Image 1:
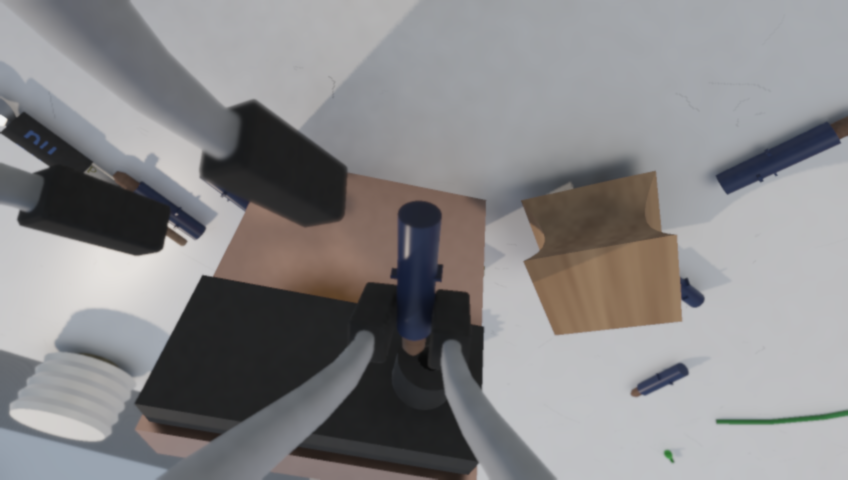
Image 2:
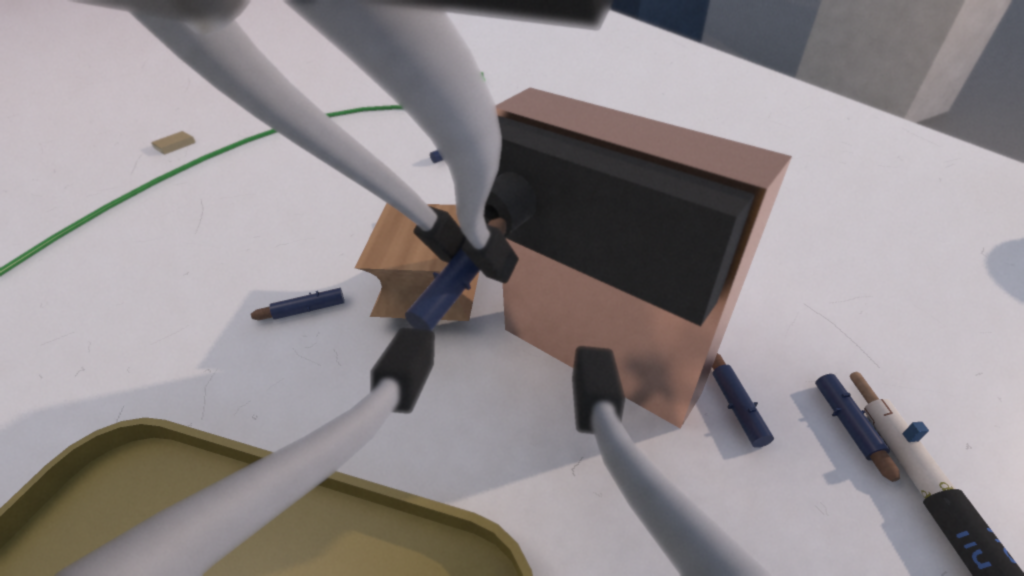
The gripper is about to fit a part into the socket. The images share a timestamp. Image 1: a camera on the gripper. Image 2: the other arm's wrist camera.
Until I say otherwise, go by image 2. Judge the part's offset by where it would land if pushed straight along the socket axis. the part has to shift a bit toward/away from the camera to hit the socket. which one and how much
away, 2.2 mm
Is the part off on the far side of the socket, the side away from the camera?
No
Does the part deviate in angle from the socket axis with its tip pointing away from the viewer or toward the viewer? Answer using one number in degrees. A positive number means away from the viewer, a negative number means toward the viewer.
0
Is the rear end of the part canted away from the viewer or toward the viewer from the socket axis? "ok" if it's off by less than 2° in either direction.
ok
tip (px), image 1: (413, 350)
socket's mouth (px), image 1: (430, 357)
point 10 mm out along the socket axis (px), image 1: (439, 335)
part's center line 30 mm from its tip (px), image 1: (418, 246)
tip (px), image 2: (501, 222)
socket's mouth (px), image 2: (490, 213)
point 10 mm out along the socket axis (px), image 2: (465, 231)
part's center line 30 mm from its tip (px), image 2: (436, 301)
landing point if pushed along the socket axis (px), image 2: (502, 221)
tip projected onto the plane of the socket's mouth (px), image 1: (412, 350)
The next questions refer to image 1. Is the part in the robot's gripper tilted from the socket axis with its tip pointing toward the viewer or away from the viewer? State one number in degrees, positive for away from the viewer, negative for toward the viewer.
-6
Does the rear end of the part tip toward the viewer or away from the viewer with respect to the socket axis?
away
